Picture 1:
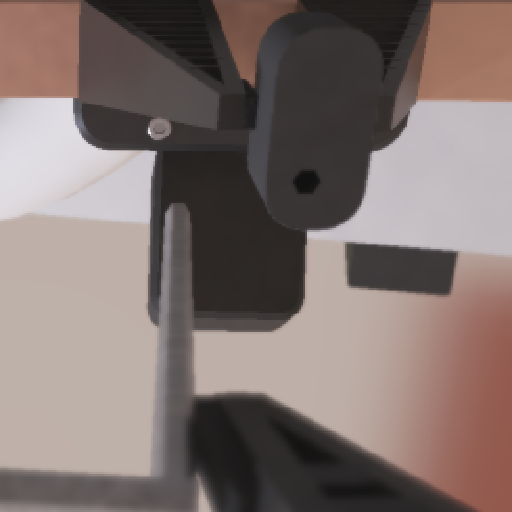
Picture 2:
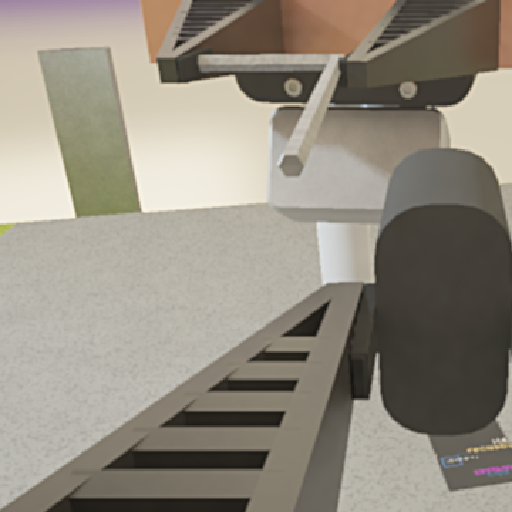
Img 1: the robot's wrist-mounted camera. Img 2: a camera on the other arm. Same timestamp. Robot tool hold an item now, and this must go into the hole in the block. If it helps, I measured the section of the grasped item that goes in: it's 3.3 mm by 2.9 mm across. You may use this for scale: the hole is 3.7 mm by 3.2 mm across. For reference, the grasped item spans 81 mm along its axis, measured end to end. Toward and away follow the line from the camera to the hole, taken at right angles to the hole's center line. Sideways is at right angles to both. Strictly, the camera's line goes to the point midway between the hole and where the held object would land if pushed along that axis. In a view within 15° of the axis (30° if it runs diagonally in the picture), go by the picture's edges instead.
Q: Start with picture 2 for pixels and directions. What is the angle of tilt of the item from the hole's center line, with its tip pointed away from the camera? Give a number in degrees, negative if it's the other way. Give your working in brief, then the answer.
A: Tip at (291, 165)
50 mm back along its center line: (325, 88)
If it were straight, that would be at (340, 87)
The difference has a component of 6.0 px farther from the camera
At about 5.82 px/mm, that's 6.0 / 5.82 = 1.0 mm
Its tail end leans asin(1.0 / 50) = 1° that way, so its tip points closer to the camera
Answer: -1

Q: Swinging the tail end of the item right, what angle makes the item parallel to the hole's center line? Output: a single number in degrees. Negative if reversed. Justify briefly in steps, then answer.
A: Tip at (291, 165)
50 mm back along its center line: (325, 88)
If it were straight, that would be at (340, 87)
The difference has a component of 14.3 px left
At about 5.89 px/mm, that's 14.3 / 5.89 = 2.4 mm
Its tail end leans asin(2.4 / 50) = 3° that way, so its tip points right
Answer: 3
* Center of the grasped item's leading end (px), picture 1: (177, 213)
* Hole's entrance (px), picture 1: (307, 181)
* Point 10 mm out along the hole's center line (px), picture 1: (319, 200)
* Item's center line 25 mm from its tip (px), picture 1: (176, 268)
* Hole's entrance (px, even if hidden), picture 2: (433, 203)
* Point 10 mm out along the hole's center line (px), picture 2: (434, 179)
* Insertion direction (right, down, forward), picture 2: [0.00, 0.47, -0.88]
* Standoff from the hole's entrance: 1.4 mm
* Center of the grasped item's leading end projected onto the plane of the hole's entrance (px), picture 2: (289, 168)
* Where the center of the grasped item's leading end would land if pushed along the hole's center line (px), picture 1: (177, 211)
